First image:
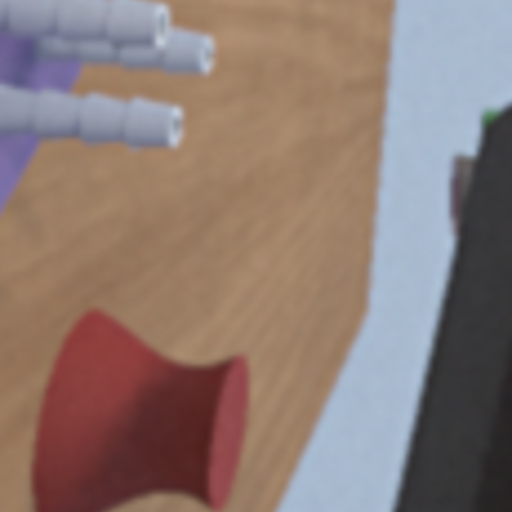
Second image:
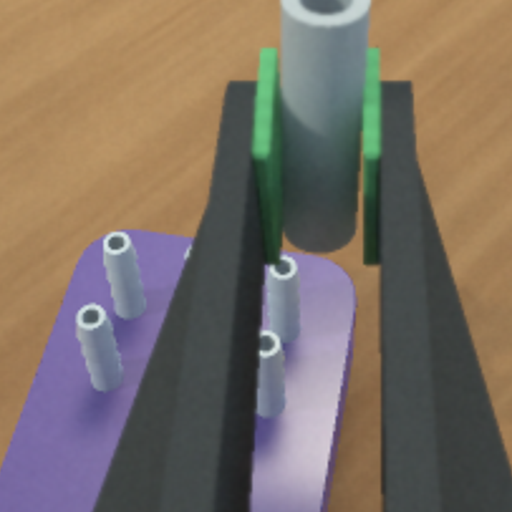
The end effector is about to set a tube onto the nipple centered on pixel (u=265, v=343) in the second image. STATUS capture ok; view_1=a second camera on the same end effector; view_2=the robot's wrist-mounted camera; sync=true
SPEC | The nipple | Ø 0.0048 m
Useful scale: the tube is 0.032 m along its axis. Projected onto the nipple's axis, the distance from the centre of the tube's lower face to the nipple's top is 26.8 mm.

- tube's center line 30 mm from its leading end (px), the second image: (325, 15)
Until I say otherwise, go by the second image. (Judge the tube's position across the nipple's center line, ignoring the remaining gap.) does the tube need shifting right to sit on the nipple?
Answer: no
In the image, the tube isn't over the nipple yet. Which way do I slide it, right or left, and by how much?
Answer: Left, 6.8 mm
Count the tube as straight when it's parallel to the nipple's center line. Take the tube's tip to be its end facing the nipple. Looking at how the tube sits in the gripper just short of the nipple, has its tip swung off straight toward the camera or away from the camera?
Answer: Its tip has swung 7.4° toward the camera.
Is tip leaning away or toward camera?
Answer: toward
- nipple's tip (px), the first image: (175, 127)
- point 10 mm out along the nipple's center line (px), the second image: (263, 303)
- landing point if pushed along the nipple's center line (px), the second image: (317, 343)
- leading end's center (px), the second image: (319, 226)
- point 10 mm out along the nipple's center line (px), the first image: (281, 137)
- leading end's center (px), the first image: (452, 196)
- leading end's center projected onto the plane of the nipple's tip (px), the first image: (185, 171)
